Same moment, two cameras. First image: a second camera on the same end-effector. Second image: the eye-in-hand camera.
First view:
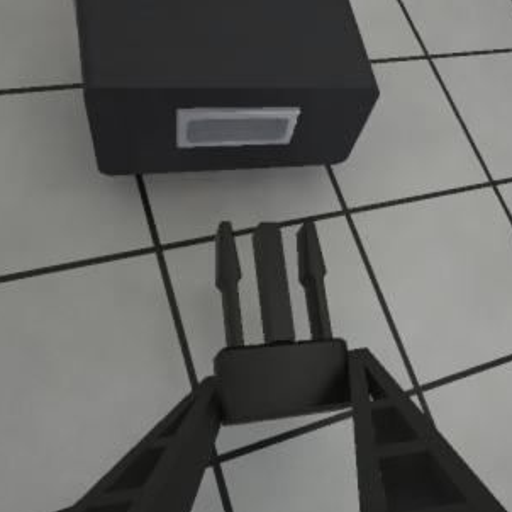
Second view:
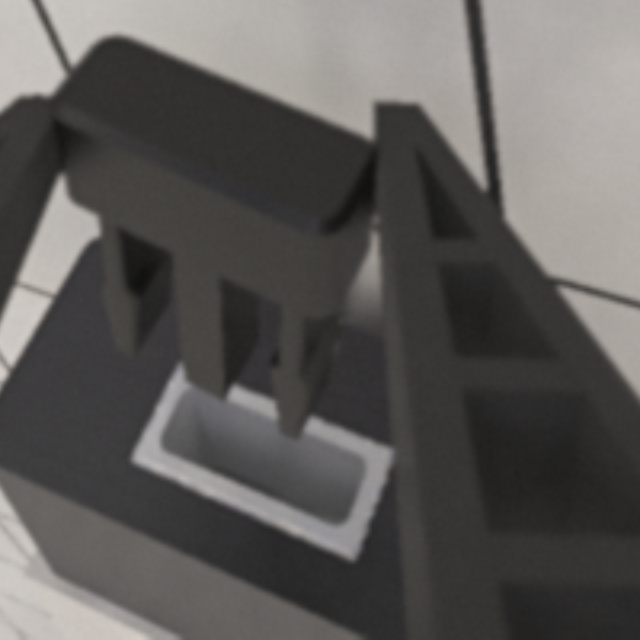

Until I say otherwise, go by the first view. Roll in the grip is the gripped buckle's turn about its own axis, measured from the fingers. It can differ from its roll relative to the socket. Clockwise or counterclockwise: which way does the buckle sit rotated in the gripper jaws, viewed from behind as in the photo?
Clockwise
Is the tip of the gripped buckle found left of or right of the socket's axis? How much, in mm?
right, 1.4 mm
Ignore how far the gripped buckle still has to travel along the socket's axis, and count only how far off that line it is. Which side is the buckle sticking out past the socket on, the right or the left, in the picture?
right
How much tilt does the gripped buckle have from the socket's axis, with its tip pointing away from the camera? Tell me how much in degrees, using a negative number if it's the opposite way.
-3
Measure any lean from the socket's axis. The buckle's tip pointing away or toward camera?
toward
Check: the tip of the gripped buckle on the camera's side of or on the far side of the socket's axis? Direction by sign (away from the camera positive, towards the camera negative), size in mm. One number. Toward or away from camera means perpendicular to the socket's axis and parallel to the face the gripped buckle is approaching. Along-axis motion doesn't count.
-1.8
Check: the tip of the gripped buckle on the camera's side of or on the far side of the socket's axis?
camera's side
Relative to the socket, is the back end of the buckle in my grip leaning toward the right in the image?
No
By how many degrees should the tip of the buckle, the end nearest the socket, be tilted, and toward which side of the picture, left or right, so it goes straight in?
4° to the left
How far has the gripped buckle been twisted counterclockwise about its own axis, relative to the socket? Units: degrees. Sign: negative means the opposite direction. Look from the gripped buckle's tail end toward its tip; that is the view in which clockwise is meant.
-3
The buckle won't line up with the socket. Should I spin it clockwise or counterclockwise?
Spin it 3° counterclockwise.
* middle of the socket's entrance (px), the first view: x=238, y=130
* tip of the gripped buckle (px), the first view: x=265, y=228
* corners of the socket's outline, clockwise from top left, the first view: x=187, y=119, x=290, y=117, x=283, y=139, x=186, y=142
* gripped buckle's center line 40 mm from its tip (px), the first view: x=287, y=402
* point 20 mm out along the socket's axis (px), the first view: x=252, y=197
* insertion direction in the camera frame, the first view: [-0.23, -0.91, 0.35]
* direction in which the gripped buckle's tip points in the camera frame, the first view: [-0.15, -0.94, 0.30]
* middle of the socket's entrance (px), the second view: x=262, y=453
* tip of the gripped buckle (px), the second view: x=222, y=362
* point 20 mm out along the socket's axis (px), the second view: x=247, y=385
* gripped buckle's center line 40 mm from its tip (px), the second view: x=213, y=141
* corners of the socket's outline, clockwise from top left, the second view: x=186, y=381, x=372, y=459, x=344, y=531, x=154, y=447
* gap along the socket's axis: 29.6 mm
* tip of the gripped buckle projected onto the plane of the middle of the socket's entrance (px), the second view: x=248, y=466
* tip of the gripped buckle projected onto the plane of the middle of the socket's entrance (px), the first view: x=243, y=124
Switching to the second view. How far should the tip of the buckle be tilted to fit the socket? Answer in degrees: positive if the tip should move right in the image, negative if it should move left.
+5°
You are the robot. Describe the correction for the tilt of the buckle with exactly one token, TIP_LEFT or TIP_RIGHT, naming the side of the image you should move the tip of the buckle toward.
TIP_RIGHT
